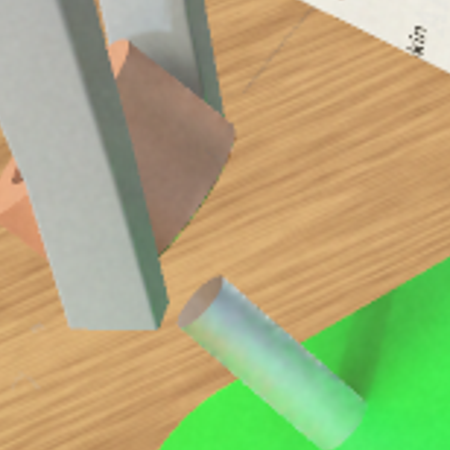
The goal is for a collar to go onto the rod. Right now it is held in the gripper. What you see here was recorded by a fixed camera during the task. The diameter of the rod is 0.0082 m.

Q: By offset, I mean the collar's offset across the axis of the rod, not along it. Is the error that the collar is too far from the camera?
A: Yes
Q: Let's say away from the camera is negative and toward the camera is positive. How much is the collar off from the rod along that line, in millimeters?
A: -2 mm
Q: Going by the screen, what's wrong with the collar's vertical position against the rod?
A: It's high
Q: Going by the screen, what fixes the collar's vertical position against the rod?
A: Bring it lower
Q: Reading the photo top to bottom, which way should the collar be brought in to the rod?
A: Toward the bottom
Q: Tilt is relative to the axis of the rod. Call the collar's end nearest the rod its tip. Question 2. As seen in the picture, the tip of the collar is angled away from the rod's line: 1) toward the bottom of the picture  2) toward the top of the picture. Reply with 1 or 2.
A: 2
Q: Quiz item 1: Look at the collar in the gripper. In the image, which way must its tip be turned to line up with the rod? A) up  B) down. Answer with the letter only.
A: B
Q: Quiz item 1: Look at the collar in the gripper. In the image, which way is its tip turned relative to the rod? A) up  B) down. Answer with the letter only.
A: A
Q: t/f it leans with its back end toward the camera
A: false
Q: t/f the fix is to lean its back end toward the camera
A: true
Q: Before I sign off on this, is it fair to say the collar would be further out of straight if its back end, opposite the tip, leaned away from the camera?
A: Yes
